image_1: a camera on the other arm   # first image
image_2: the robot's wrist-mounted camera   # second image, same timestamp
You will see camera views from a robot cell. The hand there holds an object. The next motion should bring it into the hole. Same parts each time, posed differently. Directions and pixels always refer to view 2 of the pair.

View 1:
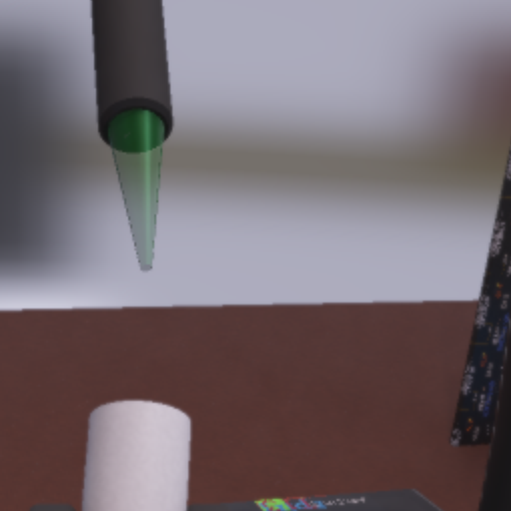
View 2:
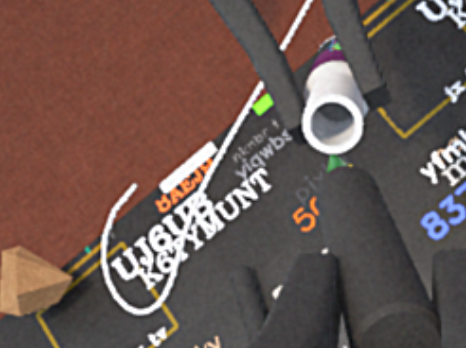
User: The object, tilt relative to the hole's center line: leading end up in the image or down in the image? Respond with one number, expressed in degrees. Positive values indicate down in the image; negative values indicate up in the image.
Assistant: 0

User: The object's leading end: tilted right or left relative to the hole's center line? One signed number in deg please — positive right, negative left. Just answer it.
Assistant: -8
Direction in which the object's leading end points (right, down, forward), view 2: [-0.15, -0.40, 0.90]

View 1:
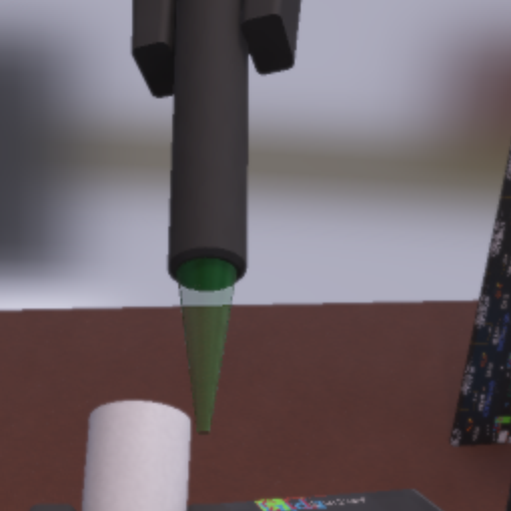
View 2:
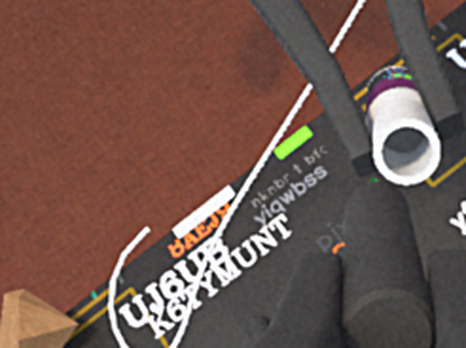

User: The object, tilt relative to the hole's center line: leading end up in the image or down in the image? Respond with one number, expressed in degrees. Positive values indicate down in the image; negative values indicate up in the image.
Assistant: 1

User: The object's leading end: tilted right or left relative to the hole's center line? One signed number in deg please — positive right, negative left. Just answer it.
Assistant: -1
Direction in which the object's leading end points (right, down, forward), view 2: [-0.04, -0.33, 0.94]
